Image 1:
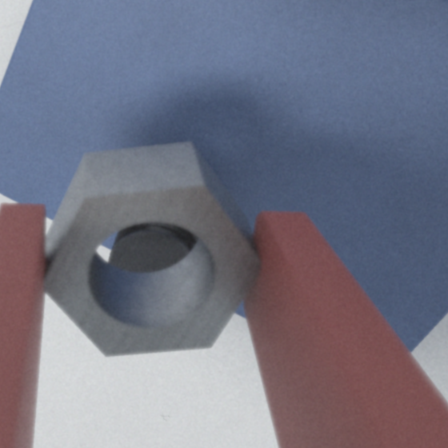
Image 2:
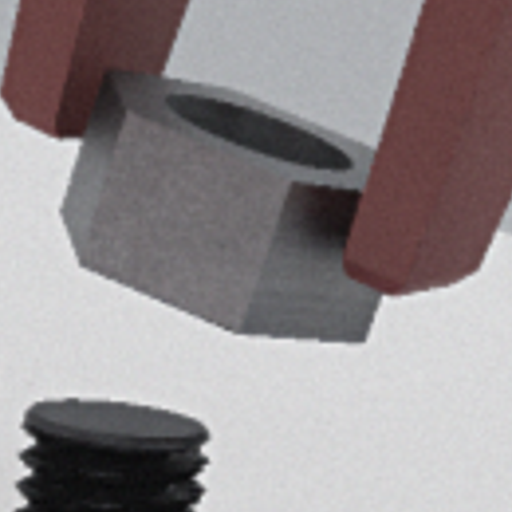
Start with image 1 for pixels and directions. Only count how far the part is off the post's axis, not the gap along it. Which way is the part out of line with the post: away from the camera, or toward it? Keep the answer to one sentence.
It is out of line toward the camera.
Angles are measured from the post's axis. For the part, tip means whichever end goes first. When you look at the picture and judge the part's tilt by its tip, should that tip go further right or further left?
The tip should go further right.
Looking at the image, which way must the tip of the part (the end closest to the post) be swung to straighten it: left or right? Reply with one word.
right
